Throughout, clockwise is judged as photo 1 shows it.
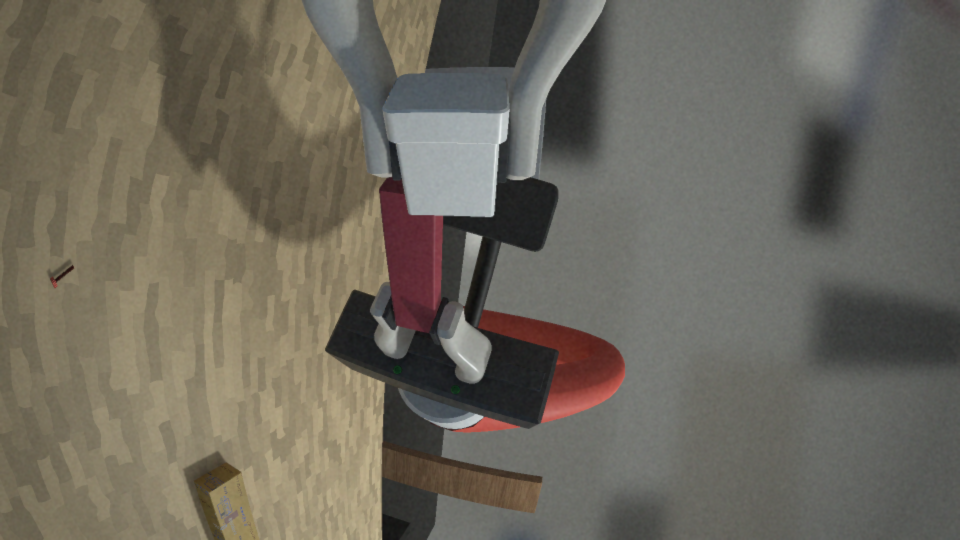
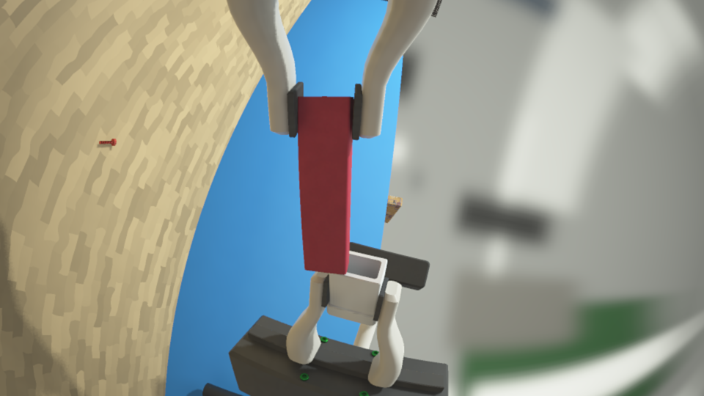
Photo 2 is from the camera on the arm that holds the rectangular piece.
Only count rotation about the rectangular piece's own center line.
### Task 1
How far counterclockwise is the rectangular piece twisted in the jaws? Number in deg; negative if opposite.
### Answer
7
